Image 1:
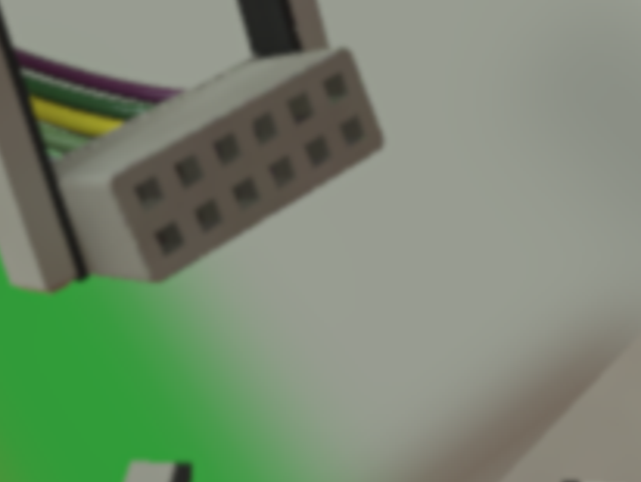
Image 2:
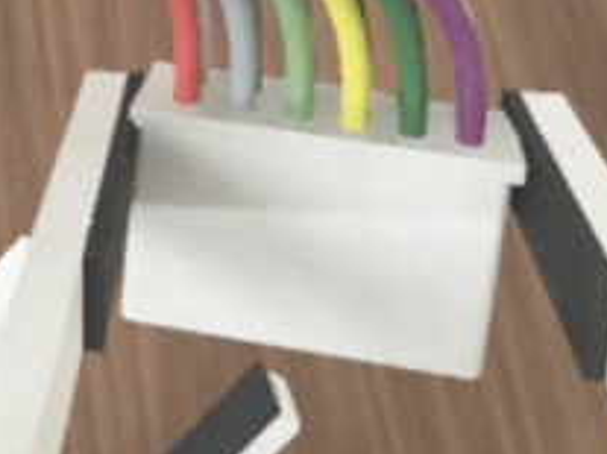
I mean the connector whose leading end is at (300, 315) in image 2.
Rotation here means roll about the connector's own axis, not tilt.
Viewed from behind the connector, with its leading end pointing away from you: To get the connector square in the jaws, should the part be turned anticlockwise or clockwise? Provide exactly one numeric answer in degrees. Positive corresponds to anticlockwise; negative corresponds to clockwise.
6
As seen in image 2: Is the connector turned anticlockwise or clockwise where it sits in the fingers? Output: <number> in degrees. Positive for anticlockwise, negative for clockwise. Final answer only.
-6
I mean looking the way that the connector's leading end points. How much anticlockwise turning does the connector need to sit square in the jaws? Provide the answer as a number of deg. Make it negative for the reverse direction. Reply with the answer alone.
6
